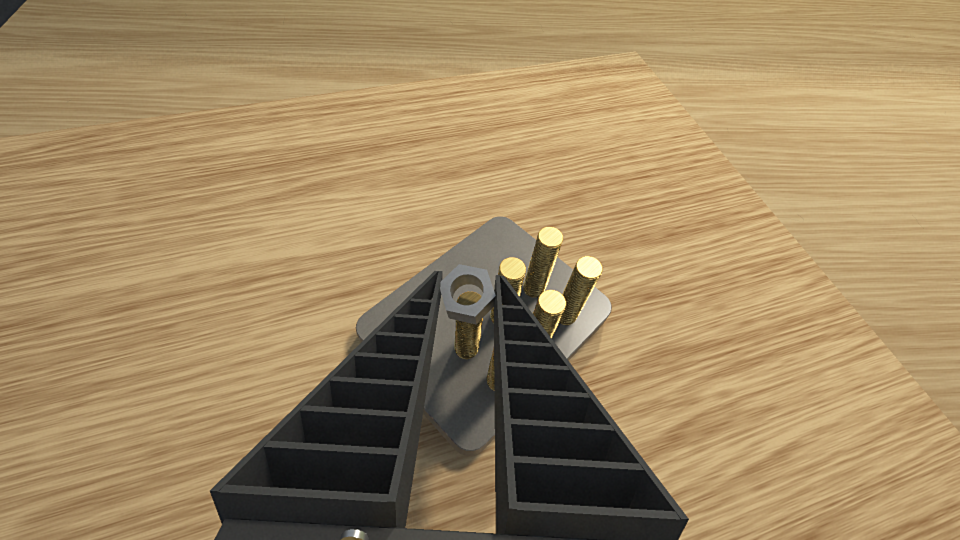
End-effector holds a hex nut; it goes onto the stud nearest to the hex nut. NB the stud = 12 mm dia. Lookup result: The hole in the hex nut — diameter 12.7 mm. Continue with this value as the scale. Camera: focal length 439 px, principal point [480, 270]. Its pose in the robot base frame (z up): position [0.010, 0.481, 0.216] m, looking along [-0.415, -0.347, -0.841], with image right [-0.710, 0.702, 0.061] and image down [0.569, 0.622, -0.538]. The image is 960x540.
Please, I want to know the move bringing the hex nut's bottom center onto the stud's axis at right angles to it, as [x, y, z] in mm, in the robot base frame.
[-0.5, 0.8, 0.0]
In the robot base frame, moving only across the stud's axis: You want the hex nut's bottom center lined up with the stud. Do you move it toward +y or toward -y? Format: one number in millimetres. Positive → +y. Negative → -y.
+0.8
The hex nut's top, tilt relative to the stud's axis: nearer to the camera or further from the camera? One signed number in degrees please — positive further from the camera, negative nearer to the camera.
-9
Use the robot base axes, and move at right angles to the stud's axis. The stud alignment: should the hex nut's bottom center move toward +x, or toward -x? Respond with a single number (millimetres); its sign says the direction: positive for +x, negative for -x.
-0.5
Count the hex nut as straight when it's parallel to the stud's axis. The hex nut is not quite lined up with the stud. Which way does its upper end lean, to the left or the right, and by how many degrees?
To the left, 5°
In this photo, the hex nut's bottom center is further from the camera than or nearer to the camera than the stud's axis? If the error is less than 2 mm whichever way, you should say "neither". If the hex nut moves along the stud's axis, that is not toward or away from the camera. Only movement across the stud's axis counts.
neither
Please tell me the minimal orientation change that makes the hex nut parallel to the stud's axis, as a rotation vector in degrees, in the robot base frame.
[2, -10, 0]
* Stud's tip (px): [470, 303]
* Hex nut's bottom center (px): [468, 299]
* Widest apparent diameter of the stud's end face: 28 px
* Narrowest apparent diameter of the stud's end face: 25 px
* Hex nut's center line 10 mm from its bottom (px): [466, 289]
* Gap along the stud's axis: 3.2 mm
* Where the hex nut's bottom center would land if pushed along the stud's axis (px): [468, 302]
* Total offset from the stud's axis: 1.0 mm
